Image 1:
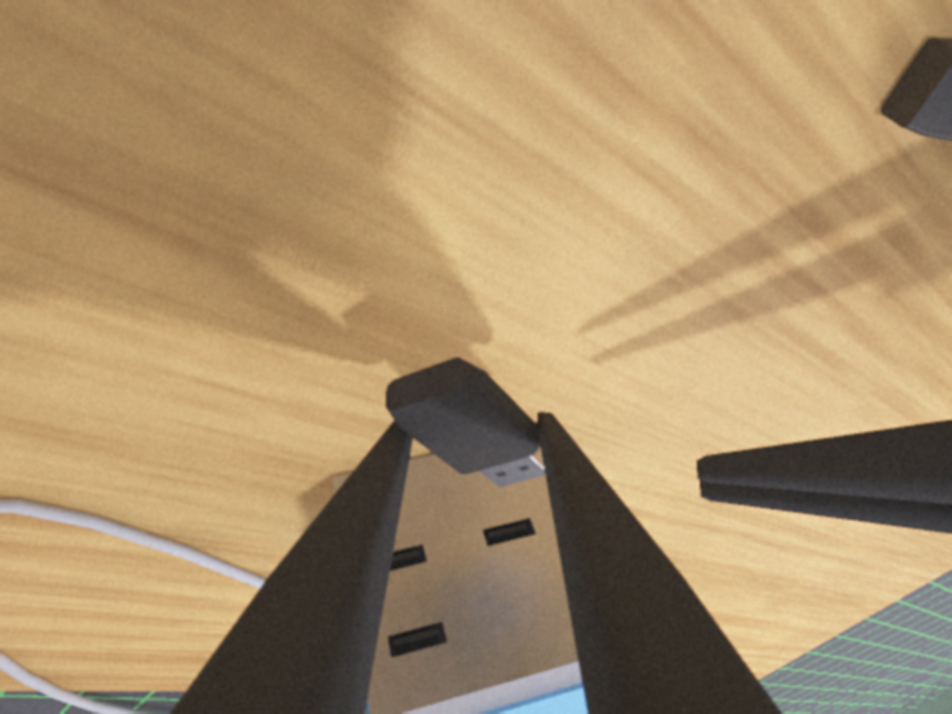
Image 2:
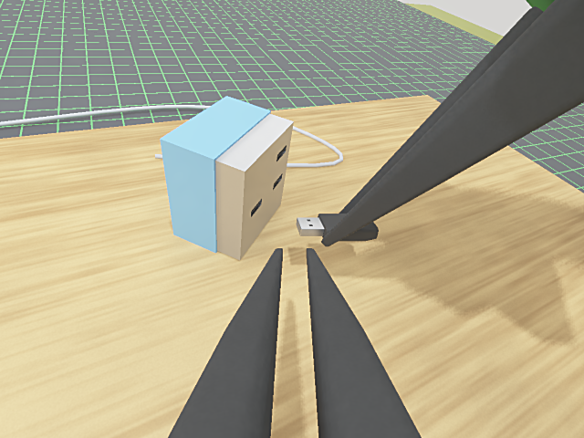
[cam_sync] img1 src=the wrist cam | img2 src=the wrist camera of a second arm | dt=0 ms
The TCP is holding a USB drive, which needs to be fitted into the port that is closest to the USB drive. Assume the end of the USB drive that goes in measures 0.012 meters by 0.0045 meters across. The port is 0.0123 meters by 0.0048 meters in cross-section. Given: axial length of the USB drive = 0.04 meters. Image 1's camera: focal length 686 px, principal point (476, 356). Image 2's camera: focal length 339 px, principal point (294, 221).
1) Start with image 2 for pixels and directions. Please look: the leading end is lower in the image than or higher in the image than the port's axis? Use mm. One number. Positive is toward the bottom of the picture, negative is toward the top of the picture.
1.1
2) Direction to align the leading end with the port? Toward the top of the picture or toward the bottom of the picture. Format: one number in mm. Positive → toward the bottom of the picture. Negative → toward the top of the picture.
-1.1
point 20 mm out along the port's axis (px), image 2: (291, 221)
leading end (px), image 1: (523, 471)
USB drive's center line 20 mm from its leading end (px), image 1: (478, 432)
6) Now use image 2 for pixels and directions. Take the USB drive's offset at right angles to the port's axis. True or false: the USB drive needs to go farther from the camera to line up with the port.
True
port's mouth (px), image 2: (256, 207)
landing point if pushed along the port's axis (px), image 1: (517, 531)
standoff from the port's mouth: 24.9 mm
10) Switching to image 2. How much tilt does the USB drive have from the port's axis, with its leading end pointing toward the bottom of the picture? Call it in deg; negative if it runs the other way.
21.1
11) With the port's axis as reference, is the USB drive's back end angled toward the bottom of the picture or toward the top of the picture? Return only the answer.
up
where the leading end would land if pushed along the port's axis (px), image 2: (254, 209)
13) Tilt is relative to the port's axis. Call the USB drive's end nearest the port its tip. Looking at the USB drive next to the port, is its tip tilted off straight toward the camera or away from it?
Its tip is tilted off toward the camera.
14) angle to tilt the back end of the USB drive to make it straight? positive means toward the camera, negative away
+22.8°
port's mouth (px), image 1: (509, 531)
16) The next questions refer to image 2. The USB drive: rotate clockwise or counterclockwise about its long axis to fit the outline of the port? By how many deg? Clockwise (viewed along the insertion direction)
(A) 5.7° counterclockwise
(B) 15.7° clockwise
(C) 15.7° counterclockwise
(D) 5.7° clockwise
C
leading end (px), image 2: (298, 226)
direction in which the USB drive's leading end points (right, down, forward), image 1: [0.48, 0.50, 0.72]
